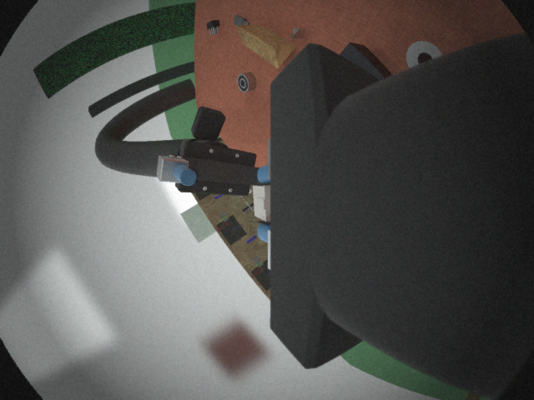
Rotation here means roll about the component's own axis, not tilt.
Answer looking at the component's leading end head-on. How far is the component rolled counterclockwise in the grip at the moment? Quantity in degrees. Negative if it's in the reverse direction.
-5.9
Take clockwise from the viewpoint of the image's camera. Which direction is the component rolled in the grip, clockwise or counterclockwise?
Counterclockwise
